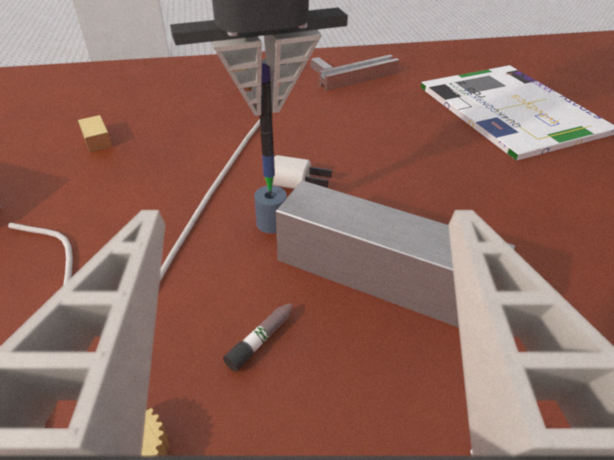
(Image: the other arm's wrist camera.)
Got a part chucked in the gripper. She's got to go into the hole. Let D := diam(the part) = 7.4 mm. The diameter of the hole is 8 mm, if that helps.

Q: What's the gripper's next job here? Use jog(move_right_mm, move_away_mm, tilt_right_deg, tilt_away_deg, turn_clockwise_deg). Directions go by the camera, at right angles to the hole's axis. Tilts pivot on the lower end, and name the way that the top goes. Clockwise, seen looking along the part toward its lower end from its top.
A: jog(0.0, -0.1, 1, 0, 0)
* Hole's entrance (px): [270, 195]
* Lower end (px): [270, 194]
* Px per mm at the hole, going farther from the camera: 1.0
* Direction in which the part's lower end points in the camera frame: [-0.01, 0.74, 0.68]
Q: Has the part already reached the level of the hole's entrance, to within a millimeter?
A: Yes
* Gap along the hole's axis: 0.2 mm
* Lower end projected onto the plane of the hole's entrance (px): [270, 195]
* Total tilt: 1 degree
